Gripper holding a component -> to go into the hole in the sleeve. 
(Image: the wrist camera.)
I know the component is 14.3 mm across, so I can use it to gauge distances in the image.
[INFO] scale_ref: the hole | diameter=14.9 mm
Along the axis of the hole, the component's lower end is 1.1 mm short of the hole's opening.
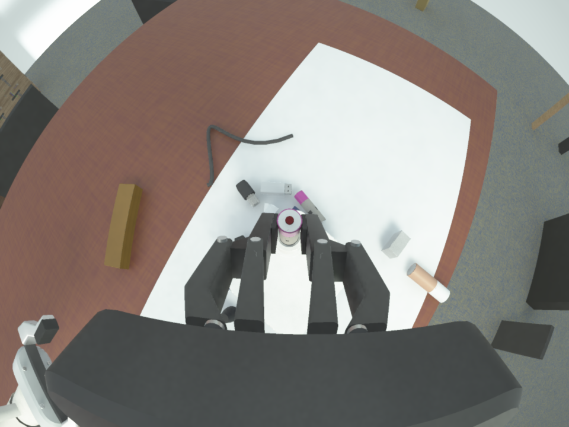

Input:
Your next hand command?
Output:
It's lined up and straight, so slide it straight in.

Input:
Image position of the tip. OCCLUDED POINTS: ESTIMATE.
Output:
[289, 235]

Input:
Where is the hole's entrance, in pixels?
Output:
[289, 235]

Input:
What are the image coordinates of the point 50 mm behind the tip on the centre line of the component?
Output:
[289, 220]

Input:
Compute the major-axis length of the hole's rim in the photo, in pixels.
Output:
20 px

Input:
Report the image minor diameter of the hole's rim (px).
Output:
19 px

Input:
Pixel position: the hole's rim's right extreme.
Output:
[298, 235]

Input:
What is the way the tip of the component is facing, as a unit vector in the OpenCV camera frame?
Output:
[0.01, 0.25, 0.97]

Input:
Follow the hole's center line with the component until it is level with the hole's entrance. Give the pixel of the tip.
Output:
[289, 235]

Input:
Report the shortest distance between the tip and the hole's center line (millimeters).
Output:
0 mm
